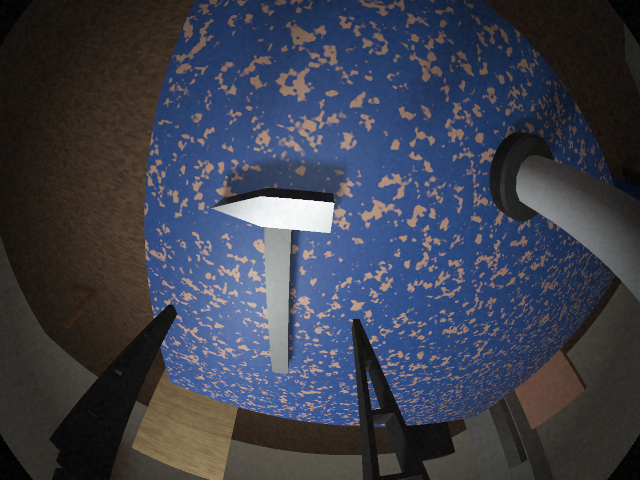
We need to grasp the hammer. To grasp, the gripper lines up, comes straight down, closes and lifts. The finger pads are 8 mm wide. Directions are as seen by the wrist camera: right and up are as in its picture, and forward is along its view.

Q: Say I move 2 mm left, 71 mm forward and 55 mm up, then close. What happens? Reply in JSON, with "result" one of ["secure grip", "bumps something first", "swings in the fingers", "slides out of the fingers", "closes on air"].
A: {"result": "secure grip"}

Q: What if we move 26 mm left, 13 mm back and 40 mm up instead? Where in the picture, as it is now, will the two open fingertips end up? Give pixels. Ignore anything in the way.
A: [128, 244] and [300, 251]

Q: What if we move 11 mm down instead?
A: [177, 326] and [351, 342]

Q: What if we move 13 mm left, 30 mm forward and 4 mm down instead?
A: [183, 302] and [326, 314]

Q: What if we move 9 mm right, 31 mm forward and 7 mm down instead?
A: [209, 308] and [359, 316]

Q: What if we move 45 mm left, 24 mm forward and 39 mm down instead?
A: [155, 340] and [279, 362]

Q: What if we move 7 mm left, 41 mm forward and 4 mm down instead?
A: [197, 299] and [334, 308]

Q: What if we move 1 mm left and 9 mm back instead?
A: [166, 313] and [352, 329]

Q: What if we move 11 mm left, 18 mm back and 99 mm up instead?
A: [148, 142] and [333, 125]
